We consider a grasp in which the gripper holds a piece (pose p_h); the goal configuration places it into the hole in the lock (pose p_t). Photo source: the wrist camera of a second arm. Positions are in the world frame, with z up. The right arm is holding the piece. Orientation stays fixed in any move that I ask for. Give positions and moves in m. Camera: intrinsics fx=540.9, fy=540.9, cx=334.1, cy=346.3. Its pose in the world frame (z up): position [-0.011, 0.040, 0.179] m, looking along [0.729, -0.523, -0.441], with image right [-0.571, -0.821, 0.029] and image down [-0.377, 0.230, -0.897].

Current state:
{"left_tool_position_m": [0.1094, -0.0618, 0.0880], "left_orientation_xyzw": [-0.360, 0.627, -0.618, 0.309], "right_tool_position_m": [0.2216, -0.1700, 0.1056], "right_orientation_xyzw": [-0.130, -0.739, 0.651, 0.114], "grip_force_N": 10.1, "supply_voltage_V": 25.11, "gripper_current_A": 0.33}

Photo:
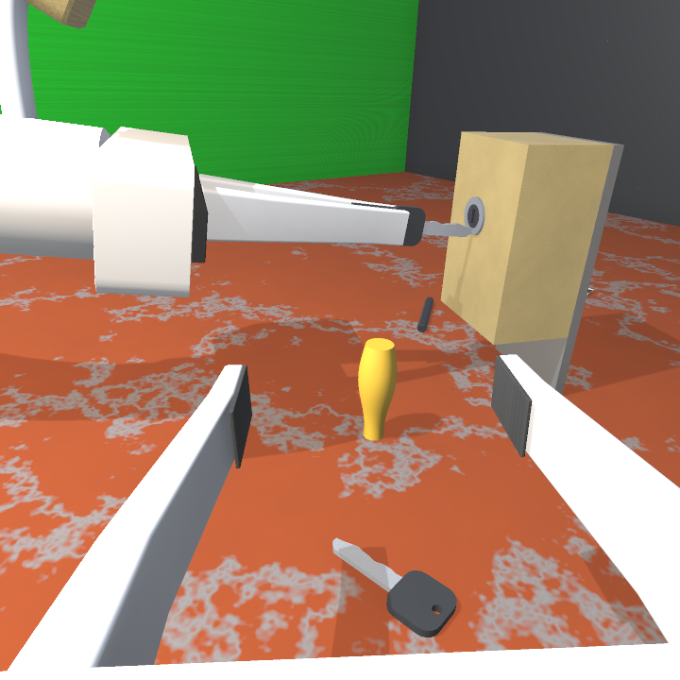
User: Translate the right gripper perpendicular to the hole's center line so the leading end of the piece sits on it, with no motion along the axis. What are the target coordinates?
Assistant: [0.2214, -0.1699, 0.1143]
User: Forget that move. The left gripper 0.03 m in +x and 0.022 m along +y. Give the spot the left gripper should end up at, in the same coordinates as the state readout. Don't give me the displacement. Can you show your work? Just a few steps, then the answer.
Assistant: Now at [0.1094, -0.0618, 0.0880]
Move by [0.0300, 0.0220, 0.0000]
x: 0.1094 + 0.0300 = 0.1394
y: -0.0618 + 0.0220 = -0.0398
z: 0.0880 + 0.0000 = 0.0880
Final answer: [0.1394, -0.0398, 0.0880]
